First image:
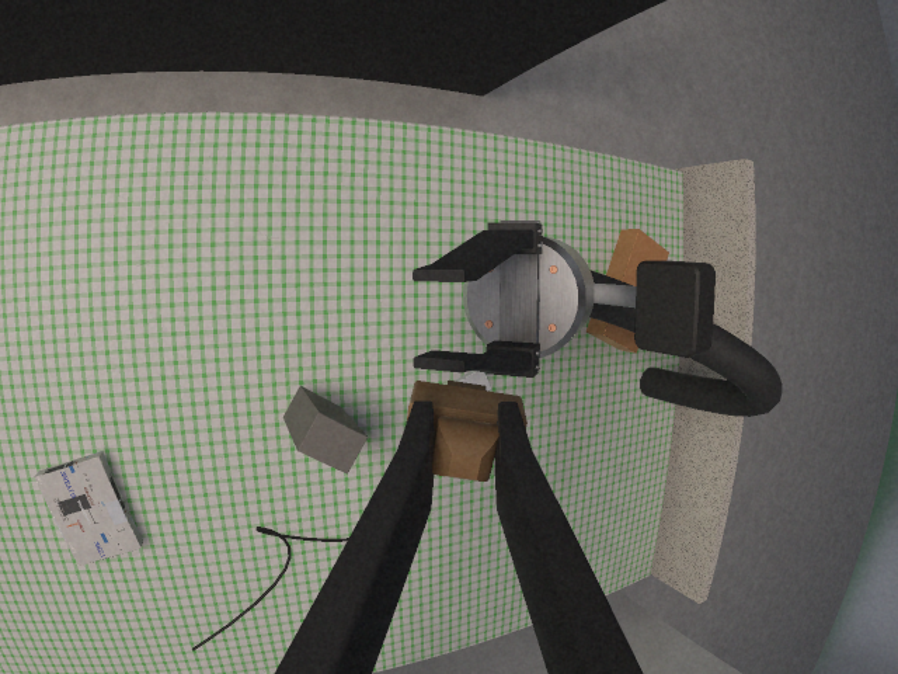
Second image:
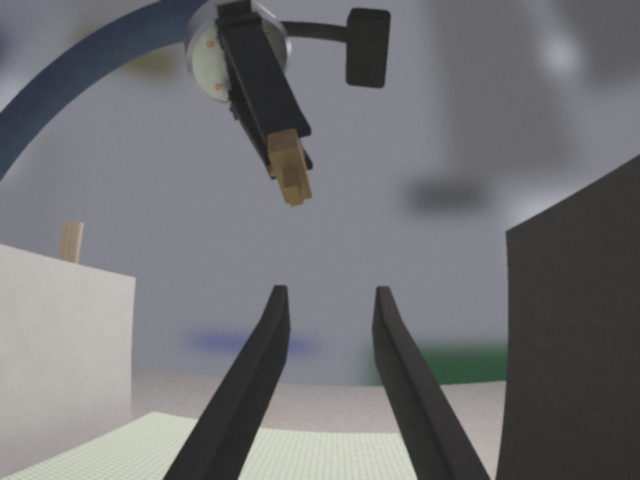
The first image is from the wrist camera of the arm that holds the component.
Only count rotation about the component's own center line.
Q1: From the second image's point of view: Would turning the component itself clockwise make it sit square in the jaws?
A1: yes

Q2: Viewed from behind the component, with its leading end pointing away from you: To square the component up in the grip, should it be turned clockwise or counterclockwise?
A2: counterclockwise
